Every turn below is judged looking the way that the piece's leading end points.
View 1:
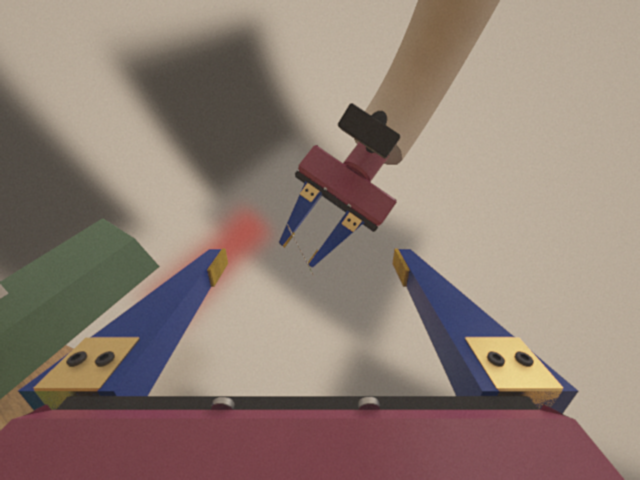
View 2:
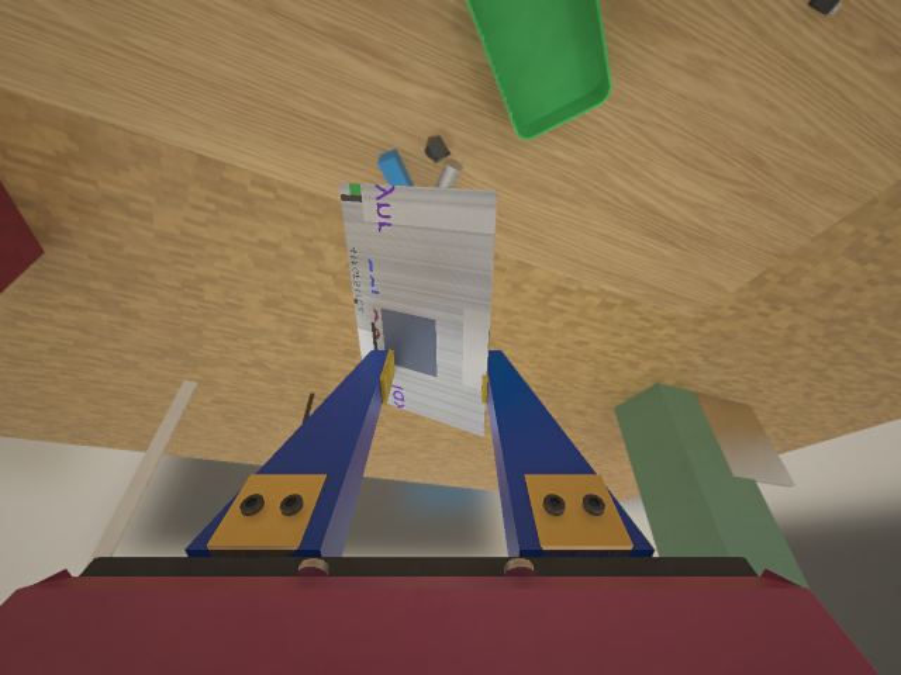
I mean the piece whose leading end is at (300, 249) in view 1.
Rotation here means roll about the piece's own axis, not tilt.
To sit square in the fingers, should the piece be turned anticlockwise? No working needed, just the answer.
no

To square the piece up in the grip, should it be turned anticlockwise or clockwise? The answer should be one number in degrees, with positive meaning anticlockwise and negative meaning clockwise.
-26.4
